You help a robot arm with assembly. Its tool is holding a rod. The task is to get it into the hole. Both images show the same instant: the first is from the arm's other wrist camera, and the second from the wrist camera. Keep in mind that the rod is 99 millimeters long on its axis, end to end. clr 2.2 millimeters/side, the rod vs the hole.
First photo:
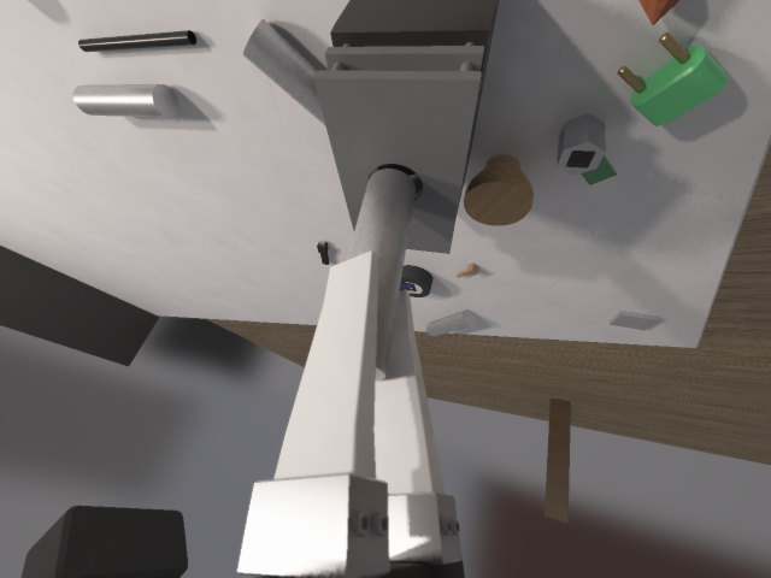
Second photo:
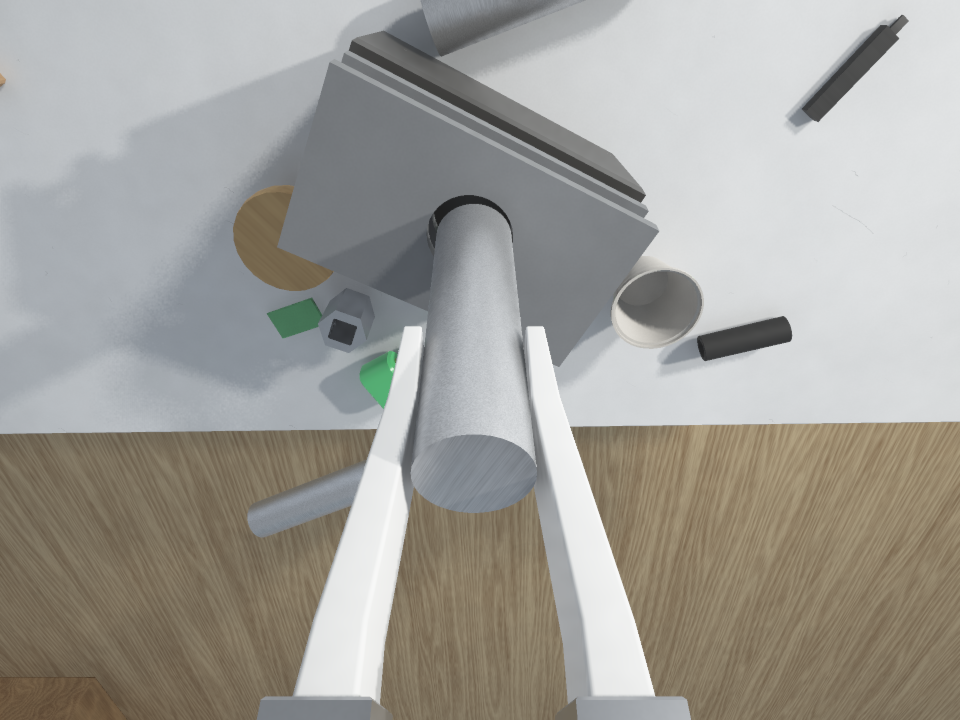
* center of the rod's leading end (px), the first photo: (391, 188)
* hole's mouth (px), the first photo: (395, 185)
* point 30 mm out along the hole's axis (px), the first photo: (384, 230)
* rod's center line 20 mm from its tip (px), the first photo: (385, 216)
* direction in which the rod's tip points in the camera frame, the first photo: [0.18, -0.84, 0.51]
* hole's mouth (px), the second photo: (469, 237)
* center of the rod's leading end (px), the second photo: (473, 239)
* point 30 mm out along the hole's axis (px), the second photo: (464, 279)
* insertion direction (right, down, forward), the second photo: [0.05, -0.59, 0.80]
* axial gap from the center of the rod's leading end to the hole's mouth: 3.3 mm
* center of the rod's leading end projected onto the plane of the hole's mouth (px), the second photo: (474, 235)
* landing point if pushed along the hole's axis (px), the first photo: (392, 184)
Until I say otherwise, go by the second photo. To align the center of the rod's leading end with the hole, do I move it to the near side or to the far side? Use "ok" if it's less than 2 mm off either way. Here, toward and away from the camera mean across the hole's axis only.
ok
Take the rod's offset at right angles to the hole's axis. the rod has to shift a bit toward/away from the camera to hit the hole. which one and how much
away, 1.0 mm
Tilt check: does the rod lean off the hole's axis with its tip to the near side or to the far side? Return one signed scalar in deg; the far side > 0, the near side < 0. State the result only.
-3
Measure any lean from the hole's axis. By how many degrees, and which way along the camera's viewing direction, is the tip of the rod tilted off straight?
3° toward the camera
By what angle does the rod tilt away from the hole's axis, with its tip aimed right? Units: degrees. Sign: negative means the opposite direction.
-3
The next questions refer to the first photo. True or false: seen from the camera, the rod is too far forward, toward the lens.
True
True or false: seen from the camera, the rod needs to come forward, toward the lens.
False
